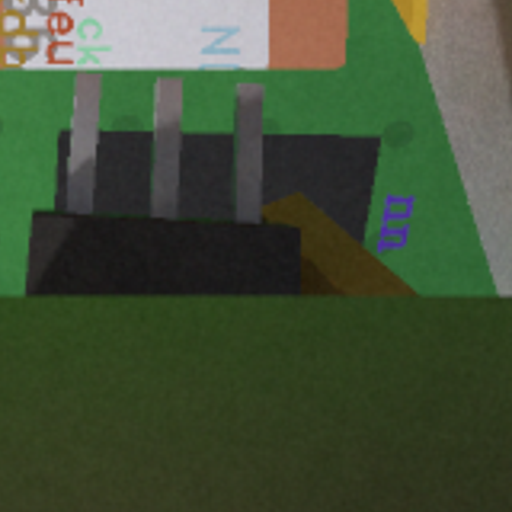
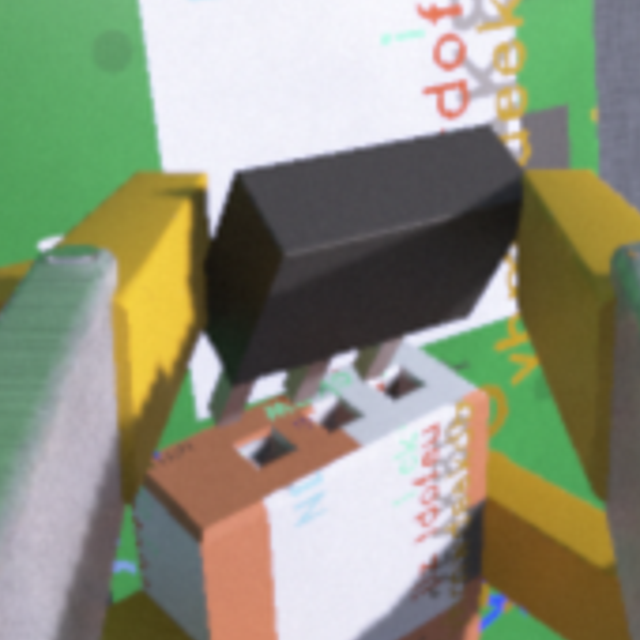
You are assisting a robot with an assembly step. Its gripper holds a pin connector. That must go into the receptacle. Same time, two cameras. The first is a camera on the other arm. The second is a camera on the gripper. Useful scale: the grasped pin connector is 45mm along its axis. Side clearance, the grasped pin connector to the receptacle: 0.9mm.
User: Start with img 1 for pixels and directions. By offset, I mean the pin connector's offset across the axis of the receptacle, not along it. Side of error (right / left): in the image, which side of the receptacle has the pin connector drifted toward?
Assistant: Right
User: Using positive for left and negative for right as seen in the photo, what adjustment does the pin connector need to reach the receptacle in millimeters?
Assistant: +5.1 mm
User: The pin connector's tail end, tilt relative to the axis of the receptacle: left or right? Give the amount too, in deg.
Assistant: 3° left
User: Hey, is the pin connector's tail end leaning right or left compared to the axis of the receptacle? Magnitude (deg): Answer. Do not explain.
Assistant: 3° left
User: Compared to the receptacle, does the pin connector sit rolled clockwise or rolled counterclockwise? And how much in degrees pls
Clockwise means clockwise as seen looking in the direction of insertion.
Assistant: 6° clockwise
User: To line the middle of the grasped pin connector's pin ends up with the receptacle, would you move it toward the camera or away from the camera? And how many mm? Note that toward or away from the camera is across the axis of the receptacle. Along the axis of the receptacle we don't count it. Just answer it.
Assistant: 1.5 mm toward
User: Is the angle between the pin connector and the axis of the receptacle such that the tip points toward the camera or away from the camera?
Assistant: Away
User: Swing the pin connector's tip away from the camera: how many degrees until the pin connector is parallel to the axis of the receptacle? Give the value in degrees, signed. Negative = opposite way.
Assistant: -26
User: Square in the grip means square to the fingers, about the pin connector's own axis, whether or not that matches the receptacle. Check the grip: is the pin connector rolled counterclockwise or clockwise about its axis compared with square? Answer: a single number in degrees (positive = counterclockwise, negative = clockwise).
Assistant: 29
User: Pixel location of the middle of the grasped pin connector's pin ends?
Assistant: (169, 79)
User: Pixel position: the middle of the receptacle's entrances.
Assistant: (135, 46)
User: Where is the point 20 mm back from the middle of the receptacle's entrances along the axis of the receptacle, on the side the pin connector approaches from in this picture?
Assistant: (135, 177)
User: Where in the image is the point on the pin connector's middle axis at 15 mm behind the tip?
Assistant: (164, 187)
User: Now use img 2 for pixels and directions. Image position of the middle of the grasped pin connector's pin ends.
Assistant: (297, 391)
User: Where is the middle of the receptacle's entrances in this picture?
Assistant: (333, 413)
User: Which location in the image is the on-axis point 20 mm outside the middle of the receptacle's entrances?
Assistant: (329, 298)
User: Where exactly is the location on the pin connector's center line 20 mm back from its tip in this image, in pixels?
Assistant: (336, 309)
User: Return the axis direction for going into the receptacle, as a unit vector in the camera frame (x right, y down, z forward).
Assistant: [0.01, 0.87, 0.49]
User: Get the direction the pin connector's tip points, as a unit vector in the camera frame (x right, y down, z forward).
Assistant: [-0.30, 0.64, 0.71]
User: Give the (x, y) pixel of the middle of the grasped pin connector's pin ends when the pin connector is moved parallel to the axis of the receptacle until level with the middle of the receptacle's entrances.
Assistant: (299, 422)
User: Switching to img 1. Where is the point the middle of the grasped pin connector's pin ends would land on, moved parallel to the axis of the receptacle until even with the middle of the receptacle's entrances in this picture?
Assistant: (169, 43)
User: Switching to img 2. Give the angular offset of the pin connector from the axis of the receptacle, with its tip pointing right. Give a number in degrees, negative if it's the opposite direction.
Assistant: -17
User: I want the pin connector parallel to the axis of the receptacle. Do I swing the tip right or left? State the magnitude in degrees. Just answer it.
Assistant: 17° right
